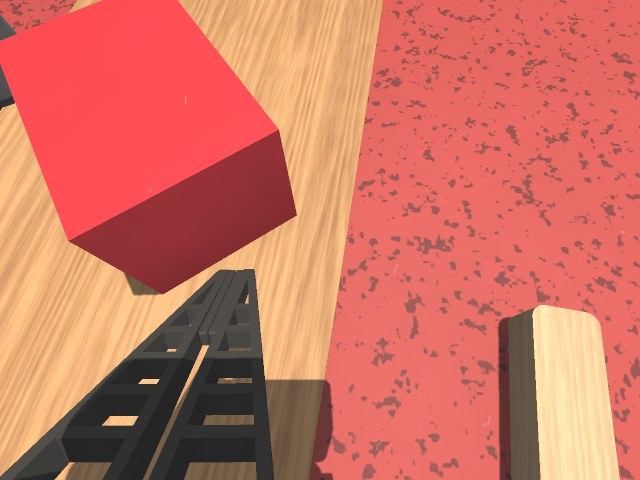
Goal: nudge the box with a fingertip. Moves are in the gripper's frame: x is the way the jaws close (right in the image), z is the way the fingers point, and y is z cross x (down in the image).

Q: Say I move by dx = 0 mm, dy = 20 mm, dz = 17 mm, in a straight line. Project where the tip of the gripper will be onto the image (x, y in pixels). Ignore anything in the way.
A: (254, 295)

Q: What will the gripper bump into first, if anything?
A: Nothing

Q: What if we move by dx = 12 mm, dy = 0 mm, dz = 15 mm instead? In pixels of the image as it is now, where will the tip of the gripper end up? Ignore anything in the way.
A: (279, 253)
